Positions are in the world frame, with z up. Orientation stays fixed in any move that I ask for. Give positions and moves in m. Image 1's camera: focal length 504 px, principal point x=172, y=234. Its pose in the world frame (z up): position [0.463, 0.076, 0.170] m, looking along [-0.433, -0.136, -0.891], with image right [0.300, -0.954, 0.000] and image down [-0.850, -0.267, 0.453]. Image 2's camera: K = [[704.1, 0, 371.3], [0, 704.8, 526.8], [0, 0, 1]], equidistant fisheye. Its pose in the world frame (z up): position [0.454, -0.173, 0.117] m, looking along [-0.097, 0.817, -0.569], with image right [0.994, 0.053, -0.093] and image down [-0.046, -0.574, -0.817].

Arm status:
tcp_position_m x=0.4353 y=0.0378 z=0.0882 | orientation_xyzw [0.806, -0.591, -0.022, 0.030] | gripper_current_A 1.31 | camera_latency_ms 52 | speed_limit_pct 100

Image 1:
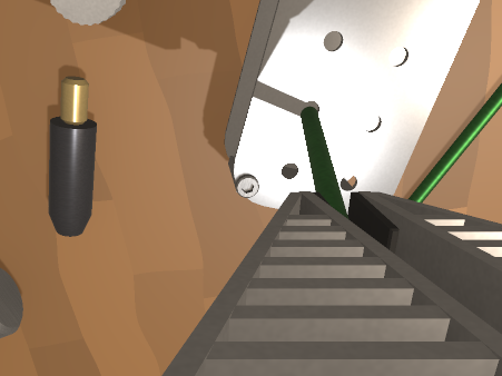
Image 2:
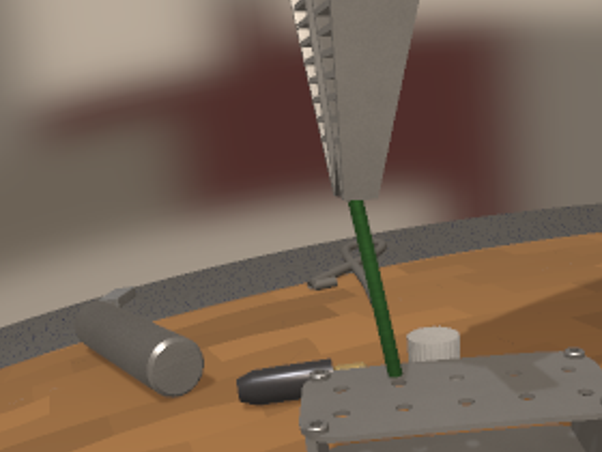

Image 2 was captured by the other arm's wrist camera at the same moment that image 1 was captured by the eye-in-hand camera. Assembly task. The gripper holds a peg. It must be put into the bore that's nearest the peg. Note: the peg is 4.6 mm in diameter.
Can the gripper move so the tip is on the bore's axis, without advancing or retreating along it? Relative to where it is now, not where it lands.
x=0.0009 y=-0.0006 z=0.0000

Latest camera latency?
52 ms
